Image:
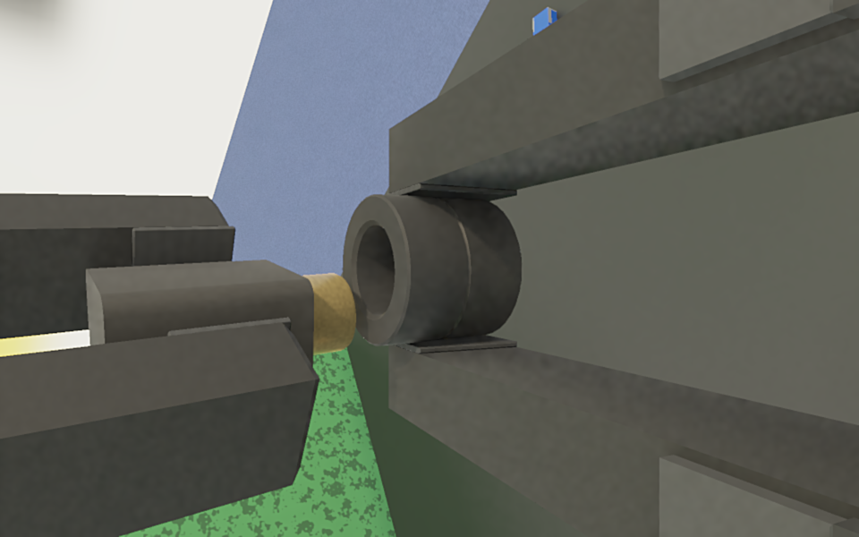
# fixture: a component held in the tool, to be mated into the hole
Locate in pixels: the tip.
(338, 311)

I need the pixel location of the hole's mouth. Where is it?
(371, 270)

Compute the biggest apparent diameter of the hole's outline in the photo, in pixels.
91

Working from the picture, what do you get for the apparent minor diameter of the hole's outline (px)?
40

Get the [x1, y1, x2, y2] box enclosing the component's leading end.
[323, 275, 355, 348]

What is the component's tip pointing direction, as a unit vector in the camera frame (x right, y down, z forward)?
[0.81, -0.06, 0.58]

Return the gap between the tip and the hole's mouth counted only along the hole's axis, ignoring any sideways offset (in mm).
3.2

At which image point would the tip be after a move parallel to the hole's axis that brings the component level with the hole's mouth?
(354, 310)

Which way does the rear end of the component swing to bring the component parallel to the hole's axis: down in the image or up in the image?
up

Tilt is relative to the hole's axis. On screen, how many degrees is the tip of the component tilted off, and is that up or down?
2°, up

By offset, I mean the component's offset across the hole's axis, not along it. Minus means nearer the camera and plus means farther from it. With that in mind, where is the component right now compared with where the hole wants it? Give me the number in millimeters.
+8.0 mm

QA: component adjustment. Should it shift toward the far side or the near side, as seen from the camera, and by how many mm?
Near side, 8.0 mm

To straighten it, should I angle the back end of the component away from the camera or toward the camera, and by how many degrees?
Away from the camera, 4 degrees

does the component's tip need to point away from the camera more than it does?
no
